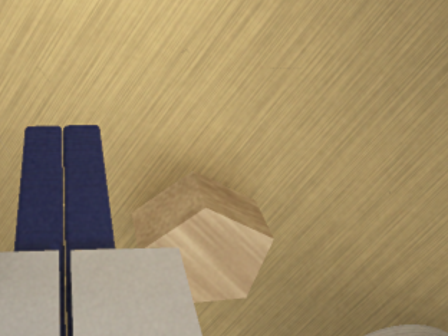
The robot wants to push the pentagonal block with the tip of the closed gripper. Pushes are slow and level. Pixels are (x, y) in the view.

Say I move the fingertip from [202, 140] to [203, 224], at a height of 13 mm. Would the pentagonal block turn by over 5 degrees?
No
